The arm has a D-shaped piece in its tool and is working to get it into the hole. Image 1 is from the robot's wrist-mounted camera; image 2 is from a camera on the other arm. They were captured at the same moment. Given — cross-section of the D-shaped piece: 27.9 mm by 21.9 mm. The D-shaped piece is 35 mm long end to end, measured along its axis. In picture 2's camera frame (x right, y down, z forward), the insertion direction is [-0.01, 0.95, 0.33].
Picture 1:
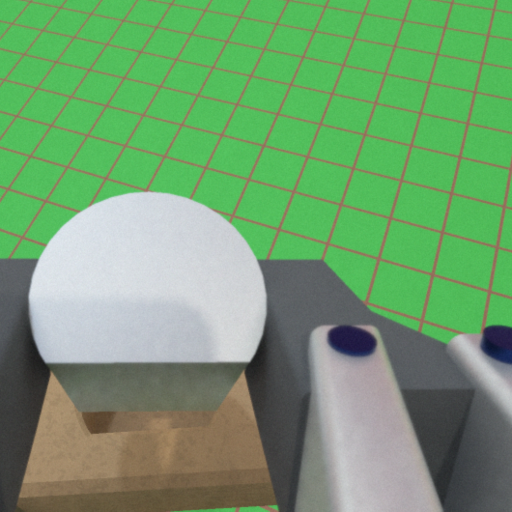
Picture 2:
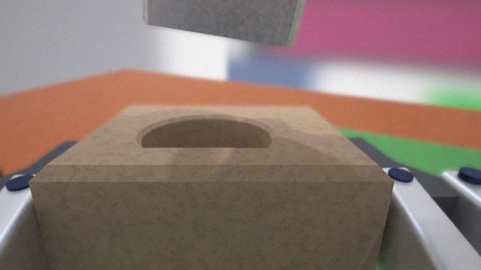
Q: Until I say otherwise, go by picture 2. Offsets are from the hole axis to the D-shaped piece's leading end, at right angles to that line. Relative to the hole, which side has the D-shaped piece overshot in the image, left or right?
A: Right
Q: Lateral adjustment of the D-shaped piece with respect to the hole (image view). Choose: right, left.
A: Left
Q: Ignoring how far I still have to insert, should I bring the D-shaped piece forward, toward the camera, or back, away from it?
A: I should bring it back.
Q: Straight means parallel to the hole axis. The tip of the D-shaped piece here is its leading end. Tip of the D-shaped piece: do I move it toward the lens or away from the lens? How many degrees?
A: Toward the lens, 12°
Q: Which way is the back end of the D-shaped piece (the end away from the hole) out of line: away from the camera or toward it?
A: Toward it
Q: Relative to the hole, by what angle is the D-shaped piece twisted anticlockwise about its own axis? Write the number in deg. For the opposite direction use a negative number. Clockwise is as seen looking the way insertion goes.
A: -1
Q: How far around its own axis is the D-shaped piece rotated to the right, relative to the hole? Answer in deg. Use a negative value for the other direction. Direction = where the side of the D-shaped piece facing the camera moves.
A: -1
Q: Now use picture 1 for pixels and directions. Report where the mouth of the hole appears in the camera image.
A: (148, 386)
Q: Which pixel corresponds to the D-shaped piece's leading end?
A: (148, 363)
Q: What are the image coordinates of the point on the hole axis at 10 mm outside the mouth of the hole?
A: (140, 366)
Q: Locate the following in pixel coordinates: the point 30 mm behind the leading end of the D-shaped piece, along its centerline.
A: (148, 308)
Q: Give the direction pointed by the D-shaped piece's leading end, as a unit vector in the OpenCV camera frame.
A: [-0.04, 0.43, 0.90]
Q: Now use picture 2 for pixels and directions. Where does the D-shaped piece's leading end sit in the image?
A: (220, 28)
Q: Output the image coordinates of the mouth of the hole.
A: (207, 132)
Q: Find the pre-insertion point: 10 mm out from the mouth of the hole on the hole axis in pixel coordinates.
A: (206, 88)
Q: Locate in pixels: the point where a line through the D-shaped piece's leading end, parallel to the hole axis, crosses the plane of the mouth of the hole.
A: (221, 139)
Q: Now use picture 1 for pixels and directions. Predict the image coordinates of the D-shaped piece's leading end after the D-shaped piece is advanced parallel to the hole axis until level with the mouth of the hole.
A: (163, 409)
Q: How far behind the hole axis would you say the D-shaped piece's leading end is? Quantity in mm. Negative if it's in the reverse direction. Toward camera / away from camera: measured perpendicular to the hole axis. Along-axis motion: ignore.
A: -5.7
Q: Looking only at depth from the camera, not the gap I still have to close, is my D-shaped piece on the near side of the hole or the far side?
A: It's on the near side.
